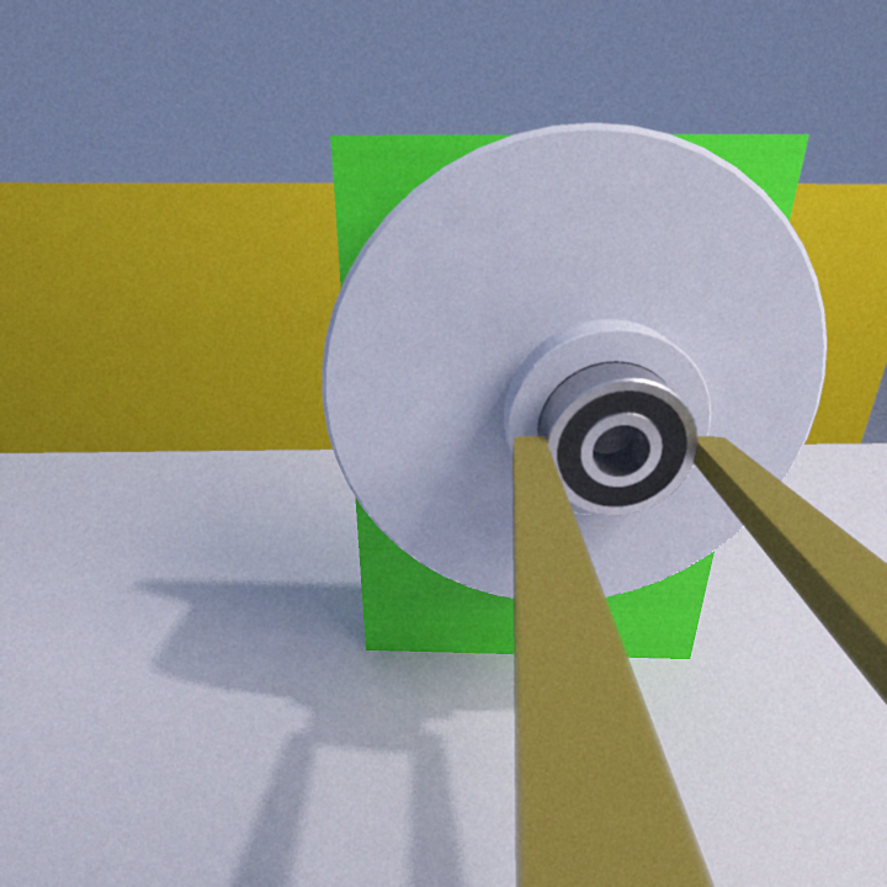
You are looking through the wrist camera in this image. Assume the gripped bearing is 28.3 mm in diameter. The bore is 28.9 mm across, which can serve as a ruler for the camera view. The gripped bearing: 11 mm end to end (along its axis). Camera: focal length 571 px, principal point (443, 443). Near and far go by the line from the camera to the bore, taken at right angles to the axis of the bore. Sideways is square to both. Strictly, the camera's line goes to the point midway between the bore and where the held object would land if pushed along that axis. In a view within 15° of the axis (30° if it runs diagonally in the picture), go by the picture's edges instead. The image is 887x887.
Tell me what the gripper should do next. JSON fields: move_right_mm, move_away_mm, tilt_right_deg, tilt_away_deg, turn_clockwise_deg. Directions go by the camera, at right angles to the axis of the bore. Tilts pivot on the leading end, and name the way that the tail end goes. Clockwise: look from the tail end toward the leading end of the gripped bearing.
{"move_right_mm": -0.1, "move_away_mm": 0.2, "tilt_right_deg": 0, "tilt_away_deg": 0, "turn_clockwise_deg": 0}
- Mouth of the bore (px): (607, 429)
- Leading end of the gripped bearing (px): (608, 429)
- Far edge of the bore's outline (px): (639, 481)
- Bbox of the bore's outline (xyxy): [537, 361, 679, 490]
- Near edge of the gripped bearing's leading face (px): (575, 374)
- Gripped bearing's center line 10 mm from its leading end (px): (620, 450)
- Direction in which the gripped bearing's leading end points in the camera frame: [0.04, -0.40, 0.91]
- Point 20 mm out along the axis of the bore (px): (633, 472)
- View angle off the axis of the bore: 26°
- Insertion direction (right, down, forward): [0.04, -0.40, 0.92]
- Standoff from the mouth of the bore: 0.9 mm
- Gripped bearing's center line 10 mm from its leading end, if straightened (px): (620, 449)
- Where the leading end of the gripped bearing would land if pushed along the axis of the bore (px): (607, 428)
